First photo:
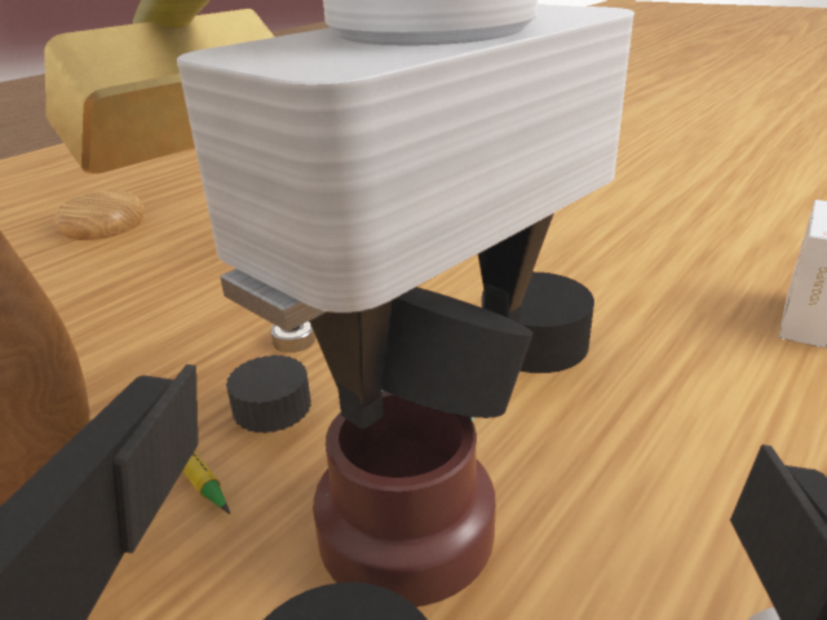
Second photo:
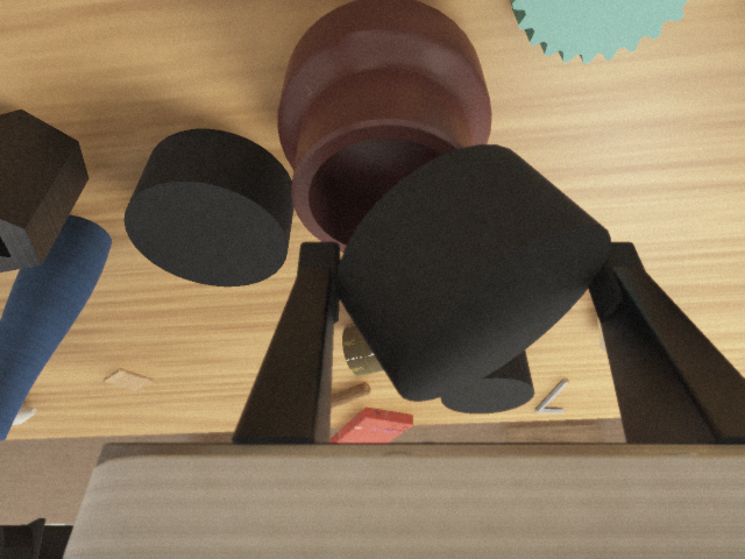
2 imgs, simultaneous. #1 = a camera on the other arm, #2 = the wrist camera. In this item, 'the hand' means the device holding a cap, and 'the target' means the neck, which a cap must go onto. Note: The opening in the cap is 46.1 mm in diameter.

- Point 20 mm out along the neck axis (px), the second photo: [387, 269]
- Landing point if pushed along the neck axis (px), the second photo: [431, 204]
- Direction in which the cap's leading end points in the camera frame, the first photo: [-0.30, 0.94, 0.14]
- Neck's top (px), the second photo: [385, 203]
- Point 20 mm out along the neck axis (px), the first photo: [397, 378]
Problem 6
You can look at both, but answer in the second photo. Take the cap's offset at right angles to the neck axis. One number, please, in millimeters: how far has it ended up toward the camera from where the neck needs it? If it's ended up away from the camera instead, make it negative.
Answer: -1.5 mm
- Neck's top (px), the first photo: [400, 432]
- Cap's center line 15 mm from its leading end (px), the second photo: [476, 290]
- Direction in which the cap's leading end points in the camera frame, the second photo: [-0.49, -0.69, 0.53]
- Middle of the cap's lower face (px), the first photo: [425, 383]
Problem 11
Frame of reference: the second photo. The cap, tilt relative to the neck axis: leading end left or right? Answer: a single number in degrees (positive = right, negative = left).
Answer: -29
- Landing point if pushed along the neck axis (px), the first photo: [426, 415]
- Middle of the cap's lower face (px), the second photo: [435, 242]
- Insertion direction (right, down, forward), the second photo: [0.00, -0.80, 0.60]
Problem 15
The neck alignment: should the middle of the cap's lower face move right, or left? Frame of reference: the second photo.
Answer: Left
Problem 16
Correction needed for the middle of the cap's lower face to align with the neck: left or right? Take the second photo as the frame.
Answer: Left
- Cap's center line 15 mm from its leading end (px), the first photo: [441, 335]
